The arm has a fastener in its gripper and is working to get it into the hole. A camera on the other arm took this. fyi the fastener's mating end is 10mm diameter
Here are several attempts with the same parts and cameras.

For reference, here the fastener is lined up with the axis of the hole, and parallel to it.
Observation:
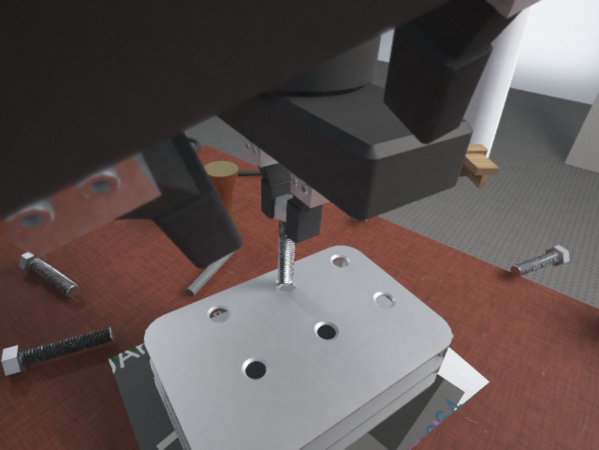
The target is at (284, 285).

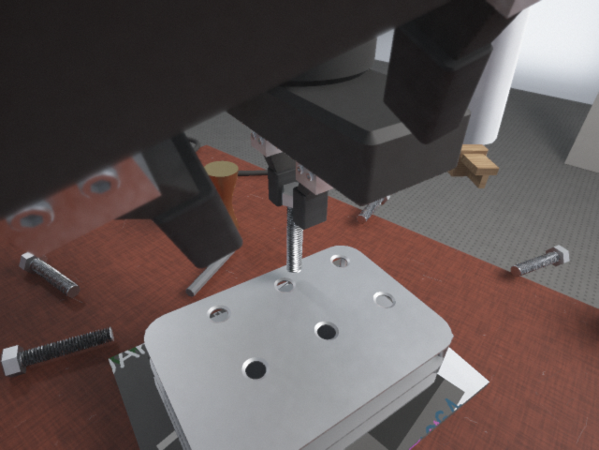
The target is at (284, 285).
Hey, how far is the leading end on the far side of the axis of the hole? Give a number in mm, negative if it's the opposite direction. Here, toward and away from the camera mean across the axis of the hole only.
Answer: 7.0

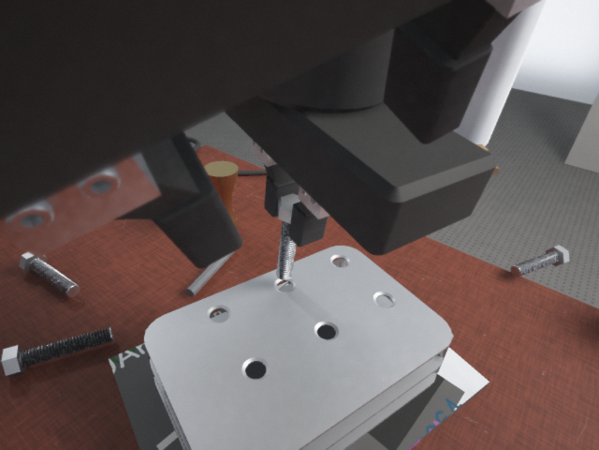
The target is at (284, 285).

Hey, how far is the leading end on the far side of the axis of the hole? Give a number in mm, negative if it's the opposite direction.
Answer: 1.3

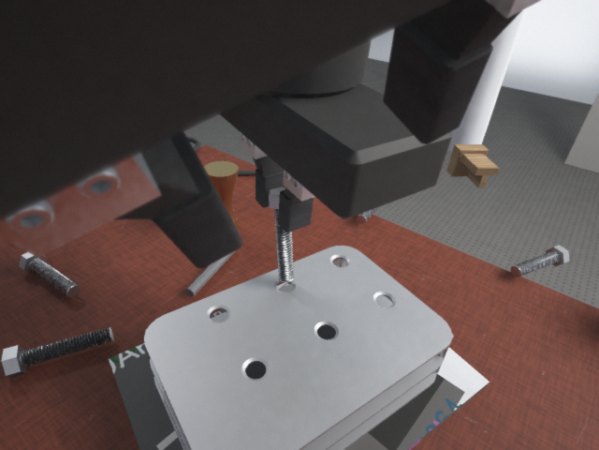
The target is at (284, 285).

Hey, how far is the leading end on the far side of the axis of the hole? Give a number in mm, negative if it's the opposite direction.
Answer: 1.5

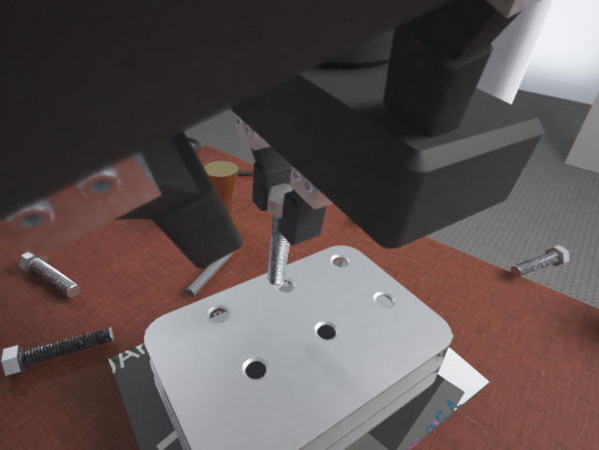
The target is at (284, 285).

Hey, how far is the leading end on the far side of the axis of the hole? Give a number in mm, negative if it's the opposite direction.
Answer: -24.5

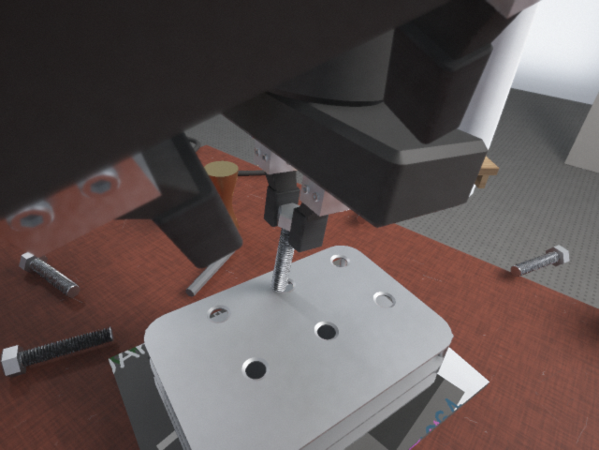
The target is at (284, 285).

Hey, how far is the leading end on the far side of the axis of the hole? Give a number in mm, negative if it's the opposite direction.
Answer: -2.6

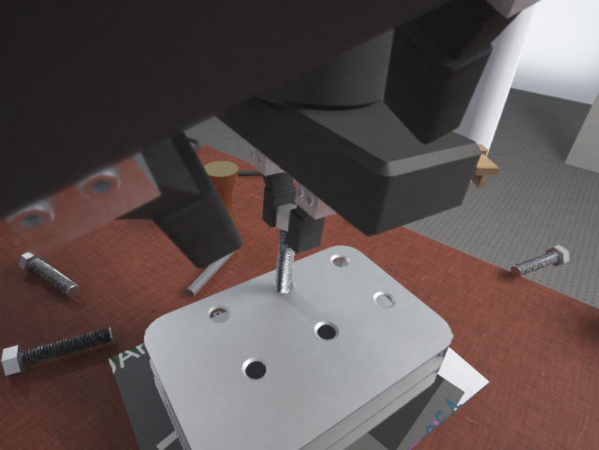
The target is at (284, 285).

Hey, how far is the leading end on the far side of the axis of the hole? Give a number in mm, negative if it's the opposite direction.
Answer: -3.6
